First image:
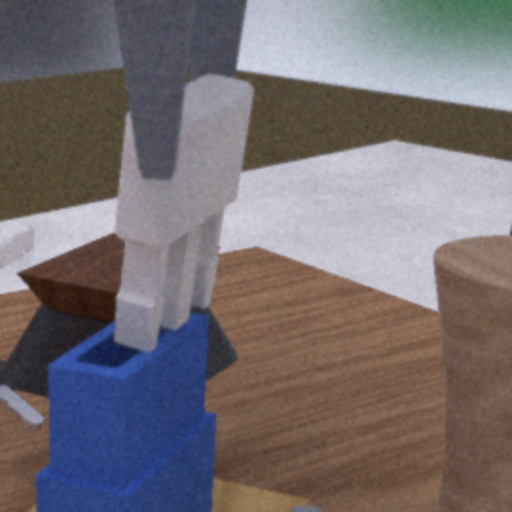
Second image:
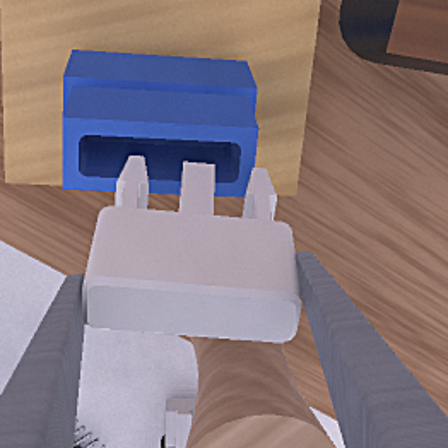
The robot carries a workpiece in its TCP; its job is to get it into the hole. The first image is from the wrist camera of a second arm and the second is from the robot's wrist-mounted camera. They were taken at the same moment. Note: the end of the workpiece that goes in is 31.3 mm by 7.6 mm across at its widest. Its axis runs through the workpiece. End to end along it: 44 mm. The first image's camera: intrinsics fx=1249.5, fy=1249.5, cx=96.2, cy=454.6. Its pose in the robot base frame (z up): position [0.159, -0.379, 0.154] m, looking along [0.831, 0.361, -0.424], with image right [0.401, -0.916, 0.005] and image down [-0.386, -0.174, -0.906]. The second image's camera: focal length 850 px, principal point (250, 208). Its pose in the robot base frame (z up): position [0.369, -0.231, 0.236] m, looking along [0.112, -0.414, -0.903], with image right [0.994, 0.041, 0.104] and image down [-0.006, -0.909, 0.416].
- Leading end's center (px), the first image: (163, 321)
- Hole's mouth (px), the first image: (132, 337)
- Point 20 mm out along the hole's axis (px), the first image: (134, 235)
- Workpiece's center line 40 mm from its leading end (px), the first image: (190, 119)
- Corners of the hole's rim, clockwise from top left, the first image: (72, 360), (146, 310), (187, 316), (116, 368)
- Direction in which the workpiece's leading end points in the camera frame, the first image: [-0.09, 0.85, 0.52]
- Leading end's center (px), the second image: (197, 178)
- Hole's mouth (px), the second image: (160, 159)
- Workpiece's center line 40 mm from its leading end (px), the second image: (192, 297)
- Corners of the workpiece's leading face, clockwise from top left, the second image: (129, 154), (267, 168), (262, 200), (127, 187)
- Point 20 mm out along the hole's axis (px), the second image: (161, 199)
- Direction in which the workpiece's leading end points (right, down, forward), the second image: [-0.03, -0.52, 0.85]
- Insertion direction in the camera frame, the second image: [-0.10, -0.42, 0.90]
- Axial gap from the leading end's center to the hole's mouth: 1.4 mm
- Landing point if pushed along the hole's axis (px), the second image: (196, 175)
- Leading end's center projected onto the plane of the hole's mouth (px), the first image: (163, 328)

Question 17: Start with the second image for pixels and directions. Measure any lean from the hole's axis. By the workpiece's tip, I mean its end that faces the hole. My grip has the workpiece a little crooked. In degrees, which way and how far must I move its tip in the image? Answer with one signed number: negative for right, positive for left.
4°

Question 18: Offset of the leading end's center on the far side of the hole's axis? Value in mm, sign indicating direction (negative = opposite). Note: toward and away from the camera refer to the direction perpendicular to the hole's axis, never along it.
4.1

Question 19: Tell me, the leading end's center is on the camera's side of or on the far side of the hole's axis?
Far side

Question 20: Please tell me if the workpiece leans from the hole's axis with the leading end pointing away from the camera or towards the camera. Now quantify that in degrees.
Towards, 7 degrees

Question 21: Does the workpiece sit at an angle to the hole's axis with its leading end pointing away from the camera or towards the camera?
Towards

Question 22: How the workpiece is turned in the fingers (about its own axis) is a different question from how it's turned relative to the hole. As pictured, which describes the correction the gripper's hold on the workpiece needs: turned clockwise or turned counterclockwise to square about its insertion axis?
It needs to be turned counterclockwise.

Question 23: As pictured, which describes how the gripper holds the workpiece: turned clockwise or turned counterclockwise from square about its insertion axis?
It's held turned clockwise from square.

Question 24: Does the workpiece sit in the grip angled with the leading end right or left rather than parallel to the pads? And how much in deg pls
Right, 5 degrees

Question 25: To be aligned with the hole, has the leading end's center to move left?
Yes

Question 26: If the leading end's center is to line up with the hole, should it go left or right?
Left
